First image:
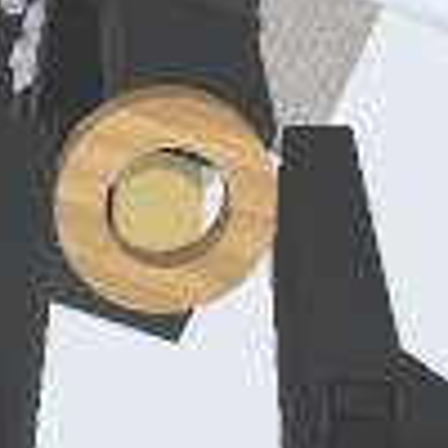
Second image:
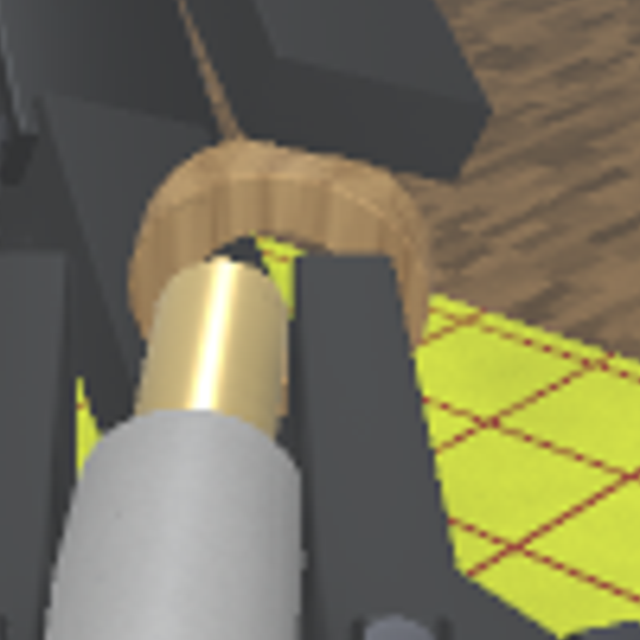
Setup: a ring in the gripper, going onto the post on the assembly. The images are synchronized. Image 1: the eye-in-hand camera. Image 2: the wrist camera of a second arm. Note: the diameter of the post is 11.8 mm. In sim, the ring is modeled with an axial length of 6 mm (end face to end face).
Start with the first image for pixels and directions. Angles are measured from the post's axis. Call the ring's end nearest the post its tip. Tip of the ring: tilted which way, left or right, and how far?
7° to the left
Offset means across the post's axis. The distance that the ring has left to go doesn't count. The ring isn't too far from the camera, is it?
No, it isn't.
